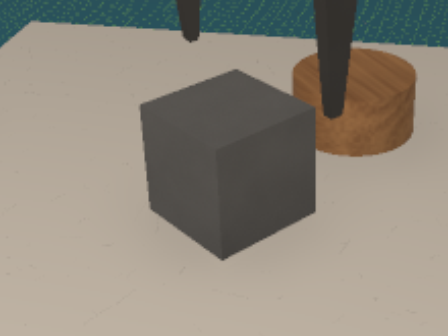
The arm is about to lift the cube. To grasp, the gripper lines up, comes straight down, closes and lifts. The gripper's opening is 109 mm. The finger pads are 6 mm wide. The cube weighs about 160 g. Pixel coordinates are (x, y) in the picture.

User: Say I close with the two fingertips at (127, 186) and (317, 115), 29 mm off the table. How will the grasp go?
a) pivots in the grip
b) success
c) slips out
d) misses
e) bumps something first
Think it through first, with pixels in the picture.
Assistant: Way in: clear.
The fingers overlap it by 27 mm from their tips.
Width at the pads: 57 mm
Once gripped, the pads press on it head-on.
Weight: about 160 g
Center of mass: (229, 159), 8 mm horizontally from the middle of where it's gripped
The pads can hold that.
Answer: b
